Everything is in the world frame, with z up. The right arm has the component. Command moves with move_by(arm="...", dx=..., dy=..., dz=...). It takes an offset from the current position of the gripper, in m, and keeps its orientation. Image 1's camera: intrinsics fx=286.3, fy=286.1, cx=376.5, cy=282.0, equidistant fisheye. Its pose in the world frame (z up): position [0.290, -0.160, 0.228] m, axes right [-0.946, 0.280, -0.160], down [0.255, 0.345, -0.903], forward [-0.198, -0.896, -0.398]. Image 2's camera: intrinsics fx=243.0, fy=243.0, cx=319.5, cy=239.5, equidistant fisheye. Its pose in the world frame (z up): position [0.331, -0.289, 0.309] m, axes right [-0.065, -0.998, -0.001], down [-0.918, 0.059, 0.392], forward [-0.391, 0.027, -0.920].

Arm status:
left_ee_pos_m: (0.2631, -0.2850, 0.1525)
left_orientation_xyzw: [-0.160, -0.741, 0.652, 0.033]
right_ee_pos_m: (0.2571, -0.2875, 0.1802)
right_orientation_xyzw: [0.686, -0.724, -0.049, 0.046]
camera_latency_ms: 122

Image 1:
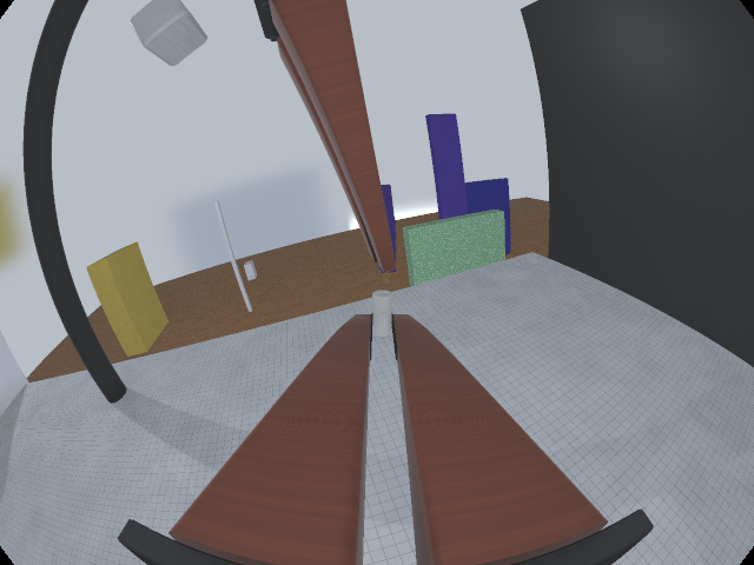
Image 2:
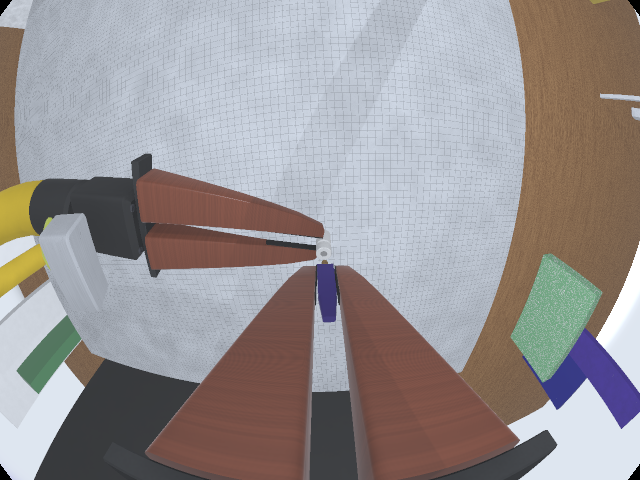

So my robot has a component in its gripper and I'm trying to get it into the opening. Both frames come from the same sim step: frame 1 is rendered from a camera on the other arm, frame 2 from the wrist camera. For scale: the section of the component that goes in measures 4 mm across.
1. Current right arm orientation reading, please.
[0.686, -0.724, -0.049, 0.046]
